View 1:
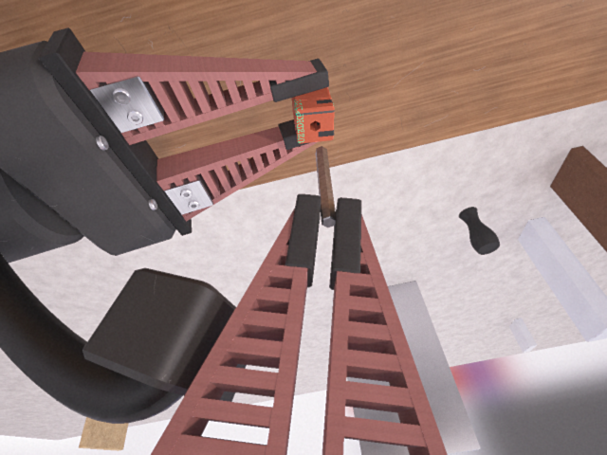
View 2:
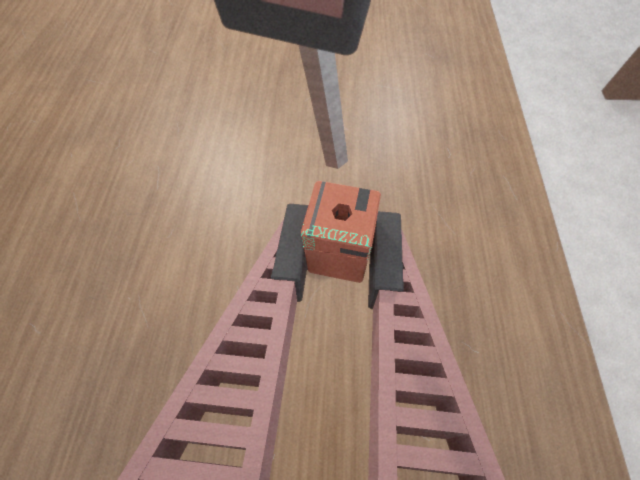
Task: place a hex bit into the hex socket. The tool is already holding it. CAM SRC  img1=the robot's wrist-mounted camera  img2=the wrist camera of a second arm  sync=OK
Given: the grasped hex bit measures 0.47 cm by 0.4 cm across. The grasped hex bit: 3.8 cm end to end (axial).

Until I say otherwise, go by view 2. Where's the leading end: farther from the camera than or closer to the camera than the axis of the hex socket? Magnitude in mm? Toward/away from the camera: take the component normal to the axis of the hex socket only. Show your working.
View 2: leading end at (336, 159), hex socket at (342, 212)
View 1: leading end at (321, 151), hex socket at (315, 126)
Let g be the gap along the axis, d the offset away from view 2's camera, and s the offset to the right in view 2
s ≈ -1.5 mm
In view 2 it looks 9.4 mm out along the axis: 0.51 g + 0.86 d + 0.02 s = 9.4
In view 1 it looks 0.1 mm across the axis (right is positive): 1.0 d - 0.01 s = 0.1
Solving: g = 18.3 mm, d = 0.1 mm
So: 0.1 mm farther
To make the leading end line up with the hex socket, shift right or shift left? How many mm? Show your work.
Leading end at (336, 159), hex socket at (342, 212)
Gap along the axis ≈ 18.3 mm
Pushed straight in, it lands at (335, 211)
Its miss has a component of 6.7 px left
Scale that way ≈ 4.35 px/mm
Offset = 6.7 / 4.35 = 1.5 mm
So: 1.5 mm right
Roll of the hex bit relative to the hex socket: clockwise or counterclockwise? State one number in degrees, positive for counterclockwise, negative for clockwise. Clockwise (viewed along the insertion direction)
-8
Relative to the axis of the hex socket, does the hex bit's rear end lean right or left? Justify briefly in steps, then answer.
Leading end at (336, 159)
20 mm back along its center line: (319, 63)
If it were straight, that would be at (337, 56)
The difference has a component of 18.1 px left
At about 7.87 px/mm, that's 18.1 / 7.87 = 2.3 mm
Its rear end leans asin(2.3 / 20) = 7° that way, so its leading end points right
So: left
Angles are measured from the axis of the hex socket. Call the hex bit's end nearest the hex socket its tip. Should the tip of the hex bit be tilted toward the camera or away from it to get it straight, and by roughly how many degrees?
Toward the camera, 4°
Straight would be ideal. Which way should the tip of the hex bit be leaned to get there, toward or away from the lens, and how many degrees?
Toward the lens, 4°
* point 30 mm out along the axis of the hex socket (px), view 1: (326, 175)
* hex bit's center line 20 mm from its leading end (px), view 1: (324, 184)
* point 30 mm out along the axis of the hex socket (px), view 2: (347, 108)
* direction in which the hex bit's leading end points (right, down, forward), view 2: [0.13, 0.38, 0.92]
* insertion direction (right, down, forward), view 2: [0.02, 0.43, 0.90]
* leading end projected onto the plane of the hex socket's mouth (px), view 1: (314, 122)
